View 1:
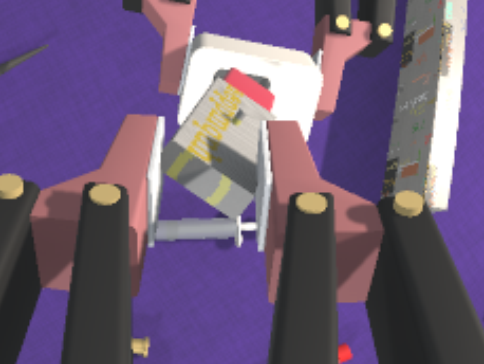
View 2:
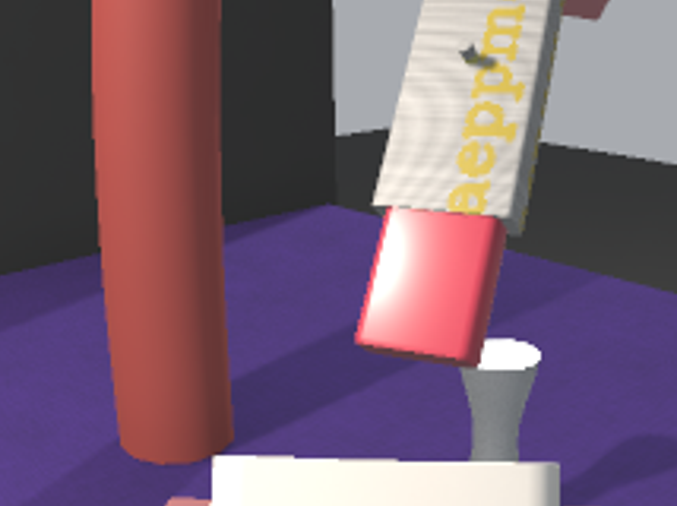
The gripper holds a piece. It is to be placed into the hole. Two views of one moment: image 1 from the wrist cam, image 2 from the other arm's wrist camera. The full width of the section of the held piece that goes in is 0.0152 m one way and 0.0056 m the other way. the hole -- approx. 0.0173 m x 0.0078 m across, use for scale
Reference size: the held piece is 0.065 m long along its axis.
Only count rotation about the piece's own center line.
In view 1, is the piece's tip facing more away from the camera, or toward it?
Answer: away

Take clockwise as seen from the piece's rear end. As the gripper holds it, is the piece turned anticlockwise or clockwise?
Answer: clockwise

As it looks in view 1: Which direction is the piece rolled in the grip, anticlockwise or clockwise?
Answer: clockwise

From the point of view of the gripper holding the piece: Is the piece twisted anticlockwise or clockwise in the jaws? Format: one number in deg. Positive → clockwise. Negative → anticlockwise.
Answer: +31

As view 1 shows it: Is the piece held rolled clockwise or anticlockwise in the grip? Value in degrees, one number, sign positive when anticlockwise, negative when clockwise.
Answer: -31
